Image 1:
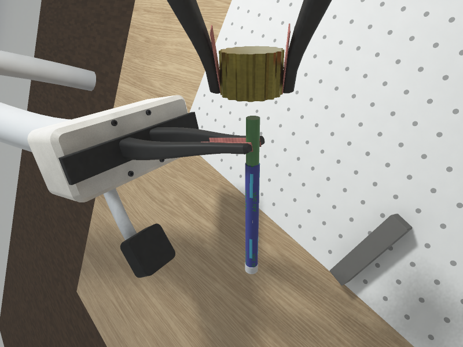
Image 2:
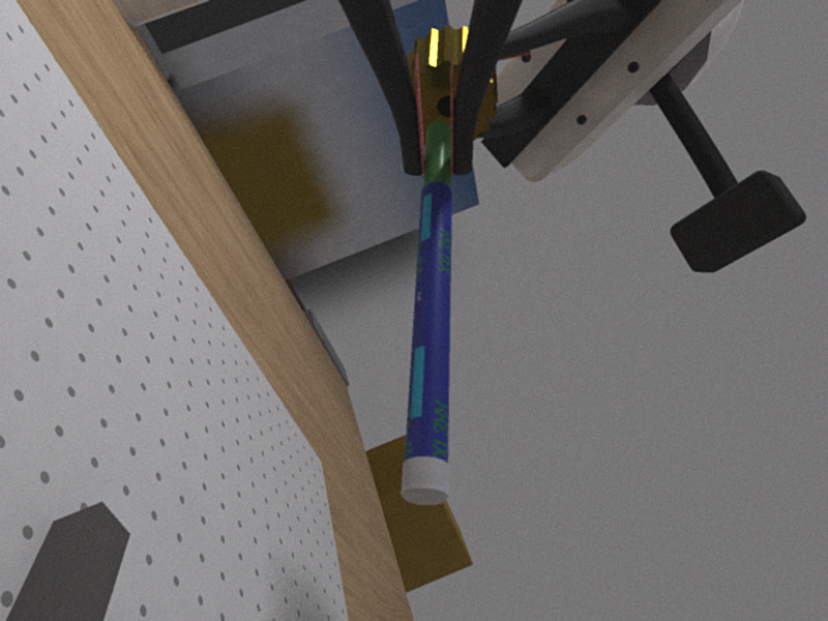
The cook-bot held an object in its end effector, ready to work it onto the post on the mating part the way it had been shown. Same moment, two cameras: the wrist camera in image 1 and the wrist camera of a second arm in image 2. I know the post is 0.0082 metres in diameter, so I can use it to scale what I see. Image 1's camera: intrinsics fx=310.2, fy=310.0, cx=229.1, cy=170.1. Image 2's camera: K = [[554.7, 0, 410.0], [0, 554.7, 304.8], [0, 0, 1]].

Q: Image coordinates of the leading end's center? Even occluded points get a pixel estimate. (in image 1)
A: x=251, y=93
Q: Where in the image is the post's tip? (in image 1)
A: x=253, y=117
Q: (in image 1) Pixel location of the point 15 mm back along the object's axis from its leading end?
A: x=251, y=65
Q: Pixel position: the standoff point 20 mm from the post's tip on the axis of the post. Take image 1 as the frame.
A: x=253, y=82
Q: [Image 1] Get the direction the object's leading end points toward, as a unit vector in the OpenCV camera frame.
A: [0.03, 0.88, 0.47]
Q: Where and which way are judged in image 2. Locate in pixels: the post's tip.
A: x=439, y=131
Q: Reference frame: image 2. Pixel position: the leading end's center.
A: x=448, y=106
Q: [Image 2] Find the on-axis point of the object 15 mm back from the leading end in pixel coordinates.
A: x=449, y=82
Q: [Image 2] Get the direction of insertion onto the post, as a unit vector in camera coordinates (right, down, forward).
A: [-0.05, 0.80, -0.59]
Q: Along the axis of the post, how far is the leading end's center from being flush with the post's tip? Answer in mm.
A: 14.6 mm
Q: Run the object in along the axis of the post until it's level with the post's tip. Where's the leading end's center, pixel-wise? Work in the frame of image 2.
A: x=448, y=132
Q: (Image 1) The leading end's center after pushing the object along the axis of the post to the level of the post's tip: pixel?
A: x=250, y=119
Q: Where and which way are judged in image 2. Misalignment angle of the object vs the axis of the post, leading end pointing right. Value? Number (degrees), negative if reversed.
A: -0.3
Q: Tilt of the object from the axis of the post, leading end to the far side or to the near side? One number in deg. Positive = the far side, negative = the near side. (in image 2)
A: -0.2
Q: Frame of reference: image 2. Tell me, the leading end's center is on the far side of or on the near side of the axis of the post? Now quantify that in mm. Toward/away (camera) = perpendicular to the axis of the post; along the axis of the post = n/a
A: 0.5 mm to the far side
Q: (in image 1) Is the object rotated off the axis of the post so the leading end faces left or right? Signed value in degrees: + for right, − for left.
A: 0.0
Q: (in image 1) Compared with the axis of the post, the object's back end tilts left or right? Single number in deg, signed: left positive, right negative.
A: 0.0
